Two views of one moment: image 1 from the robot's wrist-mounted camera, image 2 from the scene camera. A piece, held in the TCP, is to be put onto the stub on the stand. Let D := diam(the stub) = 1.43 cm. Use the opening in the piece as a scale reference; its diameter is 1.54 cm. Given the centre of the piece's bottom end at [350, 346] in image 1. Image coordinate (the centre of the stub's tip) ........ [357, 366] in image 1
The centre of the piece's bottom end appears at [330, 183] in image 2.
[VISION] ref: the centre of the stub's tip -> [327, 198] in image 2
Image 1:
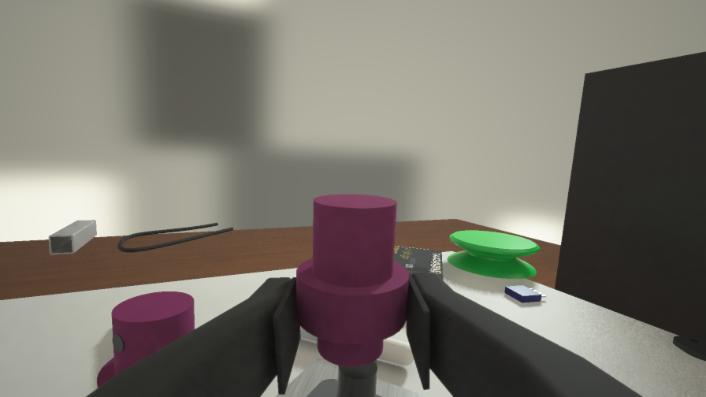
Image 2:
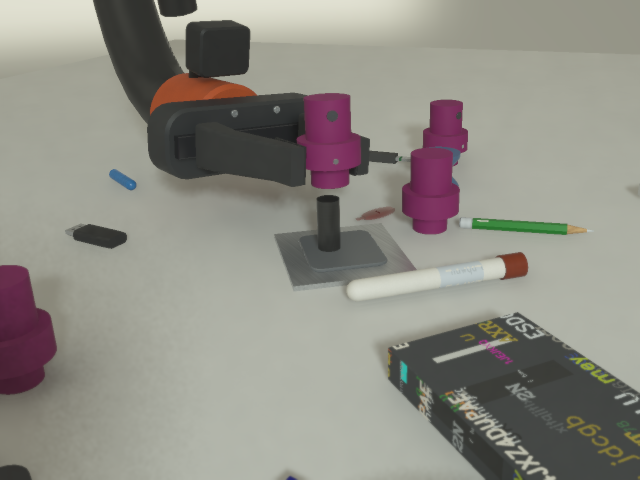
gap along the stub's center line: 8.5 mm

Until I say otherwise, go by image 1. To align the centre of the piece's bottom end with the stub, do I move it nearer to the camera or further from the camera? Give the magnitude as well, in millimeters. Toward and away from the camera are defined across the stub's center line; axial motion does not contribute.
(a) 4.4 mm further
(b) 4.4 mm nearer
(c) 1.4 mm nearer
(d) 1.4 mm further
d

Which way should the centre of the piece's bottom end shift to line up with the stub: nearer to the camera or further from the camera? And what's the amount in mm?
further, 1.4 mm
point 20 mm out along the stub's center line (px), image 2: [327, 167]

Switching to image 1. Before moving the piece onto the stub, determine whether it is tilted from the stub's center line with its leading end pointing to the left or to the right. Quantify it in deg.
right, 1°
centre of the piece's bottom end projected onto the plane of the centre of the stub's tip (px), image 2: [330, 197]
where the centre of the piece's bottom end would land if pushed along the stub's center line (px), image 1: [348, 368]
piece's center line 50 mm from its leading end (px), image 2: [327, 101]
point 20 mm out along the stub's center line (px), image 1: [360, 314]

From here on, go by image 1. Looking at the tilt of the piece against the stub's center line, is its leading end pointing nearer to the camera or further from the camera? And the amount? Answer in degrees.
further, 2°
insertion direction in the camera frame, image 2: [0.03, 0.92, 0.38]
